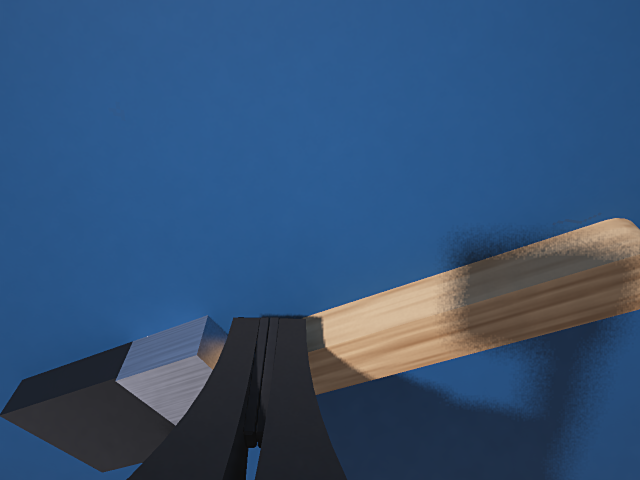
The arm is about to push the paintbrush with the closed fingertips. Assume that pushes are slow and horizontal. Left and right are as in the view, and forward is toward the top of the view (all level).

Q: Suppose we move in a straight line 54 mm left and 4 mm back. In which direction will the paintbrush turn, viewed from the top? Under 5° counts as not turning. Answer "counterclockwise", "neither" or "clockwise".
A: neither

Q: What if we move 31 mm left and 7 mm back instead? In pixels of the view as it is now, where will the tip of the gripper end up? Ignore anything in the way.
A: (153, 342)

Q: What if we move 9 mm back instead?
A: (273, 347)
